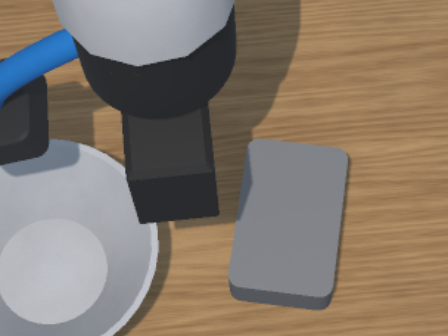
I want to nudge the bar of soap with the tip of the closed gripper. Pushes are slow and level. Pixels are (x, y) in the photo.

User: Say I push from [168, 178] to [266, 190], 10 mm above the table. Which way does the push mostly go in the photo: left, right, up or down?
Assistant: right

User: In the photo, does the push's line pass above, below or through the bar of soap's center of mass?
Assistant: Above it

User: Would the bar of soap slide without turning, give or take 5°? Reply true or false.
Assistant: false
